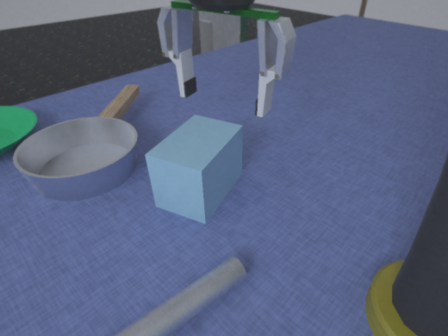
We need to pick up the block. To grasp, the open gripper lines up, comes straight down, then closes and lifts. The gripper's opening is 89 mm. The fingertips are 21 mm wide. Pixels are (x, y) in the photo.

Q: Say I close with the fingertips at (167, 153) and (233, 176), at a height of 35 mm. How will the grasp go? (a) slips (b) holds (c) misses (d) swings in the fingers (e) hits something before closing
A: b
